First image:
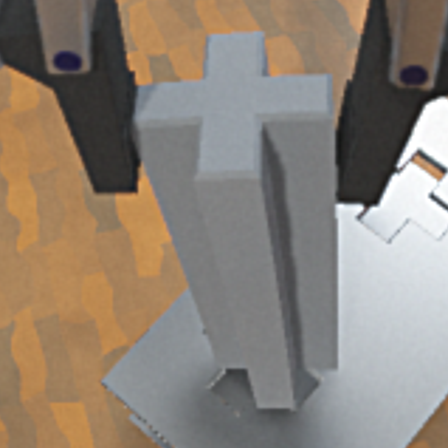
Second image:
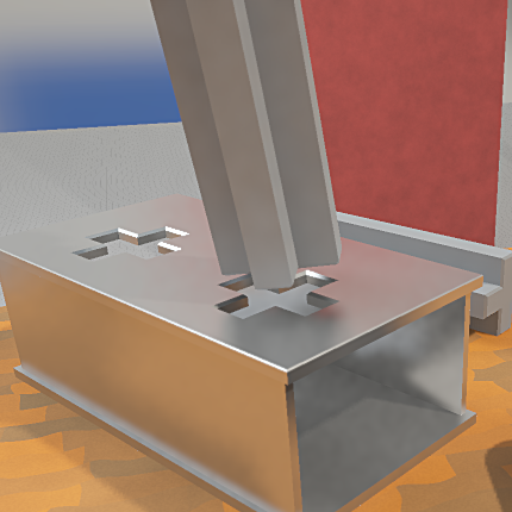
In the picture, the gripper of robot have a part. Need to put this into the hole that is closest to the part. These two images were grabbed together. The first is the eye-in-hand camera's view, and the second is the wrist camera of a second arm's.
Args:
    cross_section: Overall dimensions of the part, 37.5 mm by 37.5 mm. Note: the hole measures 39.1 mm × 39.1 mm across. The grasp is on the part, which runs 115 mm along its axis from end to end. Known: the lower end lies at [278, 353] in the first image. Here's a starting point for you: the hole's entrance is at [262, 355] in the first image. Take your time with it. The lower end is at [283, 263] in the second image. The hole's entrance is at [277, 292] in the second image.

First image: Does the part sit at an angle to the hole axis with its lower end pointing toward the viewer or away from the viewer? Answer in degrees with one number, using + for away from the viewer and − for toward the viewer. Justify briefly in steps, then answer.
If it were straight, the part would be seen about 18° from end-on
It's seen about 25° from end-on
Its upper end leans 25 - 18 = 7° away from the viewer, so its lower end points toward the viewer
Final answer: -7
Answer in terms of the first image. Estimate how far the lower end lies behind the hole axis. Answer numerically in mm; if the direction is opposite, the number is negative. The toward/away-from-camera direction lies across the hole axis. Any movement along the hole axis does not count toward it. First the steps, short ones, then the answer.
The first image: lower end at [278, 353], hole at [262, 355]
The second image: lower end at [283, 263], hole at [277, 292]
Let g be the gap along the axis, d the offset away from the first image's camera, and s the offset to the right in the first image
s ≈ 5.3 mm
In the first image it looks 0.4 mm out along the axis: 0.3 g + 0.95 d - 0.03 s = 0.4
In the second image it looks 9.1 mm out along the axis: 0.93 g + 0.06 d + 0.36 s = 9.1
Solving: g = 7.9 mm, d = -1.9 mm
Final answer: -1.9
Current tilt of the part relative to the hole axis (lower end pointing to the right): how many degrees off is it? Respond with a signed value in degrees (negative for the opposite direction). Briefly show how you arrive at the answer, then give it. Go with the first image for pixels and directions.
Lower end at [278, 353]
50 mm back along its center line: [264, 273]
If it were straight, that would be at [281, 293]
The difference has a component of 17.1 px to the left
At about 3.92 px/mm, that's 17.1 / 3.92 = 4.4 mm
Its upper end leans asin(4.4 / 50) = 5° that way, so its lower end points to the right
Final answer: +5
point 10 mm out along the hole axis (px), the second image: [274, 263]
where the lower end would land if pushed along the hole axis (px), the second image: [285, 286]
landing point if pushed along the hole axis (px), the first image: [278, 361]
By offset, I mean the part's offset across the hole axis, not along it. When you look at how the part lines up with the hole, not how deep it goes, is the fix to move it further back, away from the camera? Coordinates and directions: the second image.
No
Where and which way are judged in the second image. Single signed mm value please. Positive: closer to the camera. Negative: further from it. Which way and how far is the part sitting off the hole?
-4.9
